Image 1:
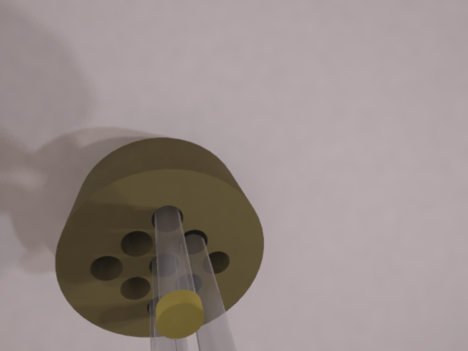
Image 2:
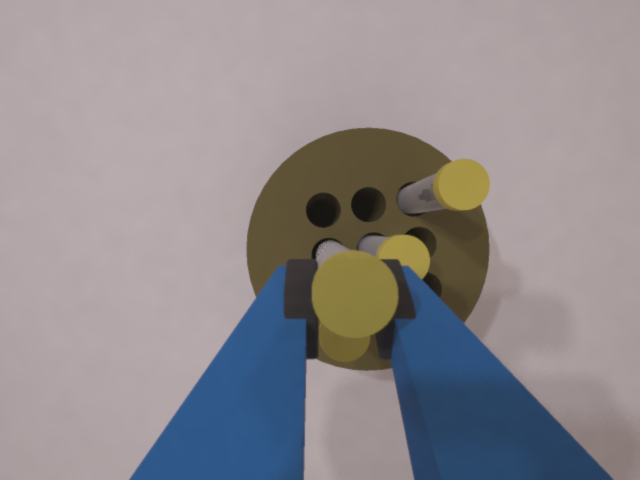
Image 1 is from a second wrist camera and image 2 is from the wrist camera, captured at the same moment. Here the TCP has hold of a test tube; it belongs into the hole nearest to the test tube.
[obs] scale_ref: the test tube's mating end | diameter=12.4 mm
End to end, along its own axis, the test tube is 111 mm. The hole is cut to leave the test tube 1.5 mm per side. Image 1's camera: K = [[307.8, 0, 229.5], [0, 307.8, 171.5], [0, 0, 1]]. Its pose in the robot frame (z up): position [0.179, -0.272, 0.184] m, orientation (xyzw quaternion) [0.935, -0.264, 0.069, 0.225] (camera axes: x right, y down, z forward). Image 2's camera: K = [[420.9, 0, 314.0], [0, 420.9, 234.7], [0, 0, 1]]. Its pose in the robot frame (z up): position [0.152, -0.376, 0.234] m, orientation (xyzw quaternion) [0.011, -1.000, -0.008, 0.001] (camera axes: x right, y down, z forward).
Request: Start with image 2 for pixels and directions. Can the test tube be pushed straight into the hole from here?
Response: Yes. It's lined up and straight, so slide it straight in.
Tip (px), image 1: (192, 243)
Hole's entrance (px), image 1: (193, 242)
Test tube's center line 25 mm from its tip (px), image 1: (200, 276)
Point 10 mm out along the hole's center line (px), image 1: (196, 254)
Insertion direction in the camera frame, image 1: [-0.25, -0.39, 0.89]
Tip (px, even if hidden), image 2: (330, 254)
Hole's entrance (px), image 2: (328, 255)
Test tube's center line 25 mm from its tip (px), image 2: (333, 258)
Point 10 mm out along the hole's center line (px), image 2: (329, 256)
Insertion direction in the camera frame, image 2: [0.00, -0.02, 1.00]
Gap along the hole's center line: 0.2 mm
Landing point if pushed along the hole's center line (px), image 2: (330, 254)
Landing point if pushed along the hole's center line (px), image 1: (192, 243)

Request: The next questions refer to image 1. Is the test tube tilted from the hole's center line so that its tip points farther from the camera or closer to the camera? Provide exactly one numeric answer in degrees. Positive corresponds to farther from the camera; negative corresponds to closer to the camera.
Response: 0

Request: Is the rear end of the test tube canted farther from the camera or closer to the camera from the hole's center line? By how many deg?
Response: 0°
